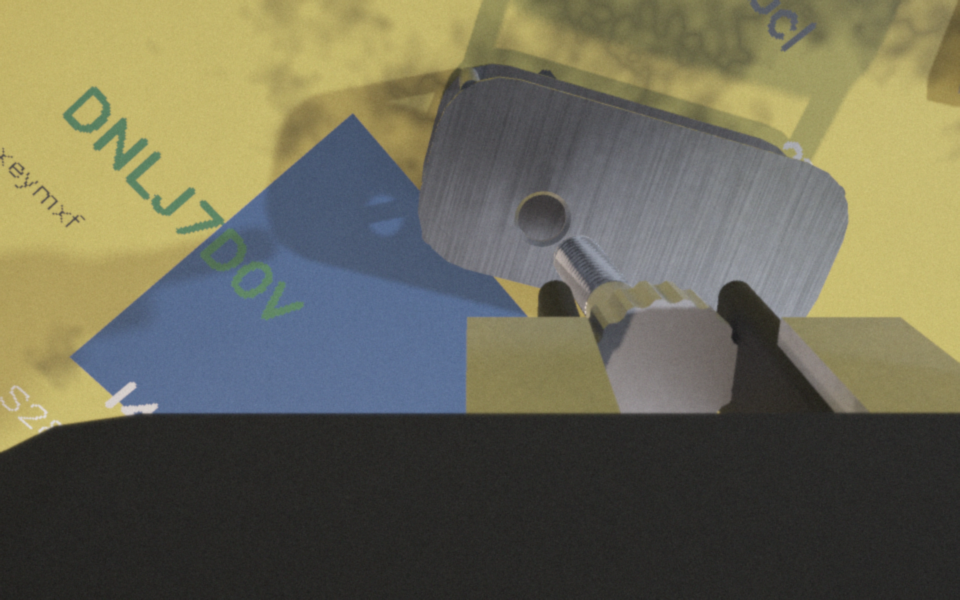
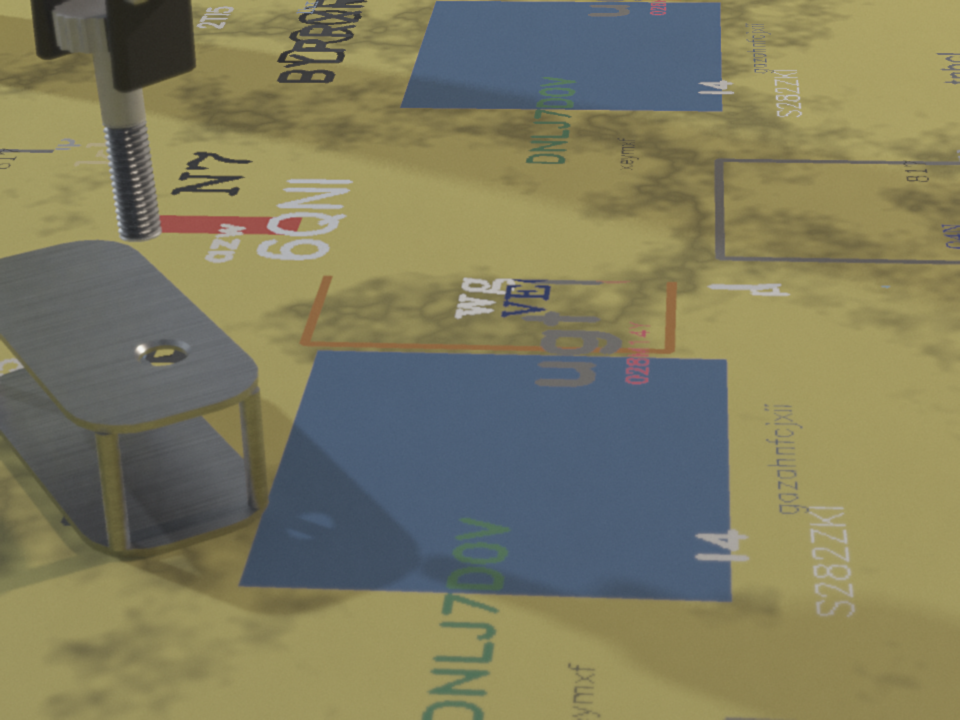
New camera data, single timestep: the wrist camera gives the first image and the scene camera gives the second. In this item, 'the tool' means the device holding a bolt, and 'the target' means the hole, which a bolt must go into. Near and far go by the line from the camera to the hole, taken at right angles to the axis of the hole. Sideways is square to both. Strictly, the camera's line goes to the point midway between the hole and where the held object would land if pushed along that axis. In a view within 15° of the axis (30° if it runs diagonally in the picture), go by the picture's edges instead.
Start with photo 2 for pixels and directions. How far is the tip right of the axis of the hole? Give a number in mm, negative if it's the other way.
-2.2
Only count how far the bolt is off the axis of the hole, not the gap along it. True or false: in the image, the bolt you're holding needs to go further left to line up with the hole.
False
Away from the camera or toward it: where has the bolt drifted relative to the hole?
Away from it
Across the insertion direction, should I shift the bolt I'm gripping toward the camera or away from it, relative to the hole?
I should shift it toward the camera.
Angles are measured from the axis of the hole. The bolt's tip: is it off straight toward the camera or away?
Toward, by 5°.
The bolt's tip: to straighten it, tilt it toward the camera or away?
Away, by 5°.
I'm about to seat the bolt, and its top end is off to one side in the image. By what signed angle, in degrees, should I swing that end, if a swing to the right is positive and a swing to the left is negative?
2°
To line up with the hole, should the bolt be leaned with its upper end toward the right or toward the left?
Its upper end should be leaned toward the right.
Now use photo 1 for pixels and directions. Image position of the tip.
(576, 257)
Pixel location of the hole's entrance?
(542, 219)
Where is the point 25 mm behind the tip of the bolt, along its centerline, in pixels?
(609, 302)
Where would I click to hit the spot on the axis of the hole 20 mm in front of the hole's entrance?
(552, 244)
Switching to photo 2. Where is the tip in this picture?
(140, 235)
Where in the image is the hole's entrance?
(162, 352)
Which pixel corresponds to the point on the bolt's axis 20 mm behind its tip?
(128, 151)
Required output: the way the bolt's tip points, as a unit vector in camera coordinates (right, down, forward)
[0.07, 0.92, 0.39]
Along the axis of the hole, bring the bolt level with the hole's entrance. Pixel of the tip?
(152, 347)
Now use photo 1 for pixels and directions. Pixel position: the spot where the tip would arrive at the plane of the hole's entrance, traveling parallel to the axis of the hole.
(559, 219)
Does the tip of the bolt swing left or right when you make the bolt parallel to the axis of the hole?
right
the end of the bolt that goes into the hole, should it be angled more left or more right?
right
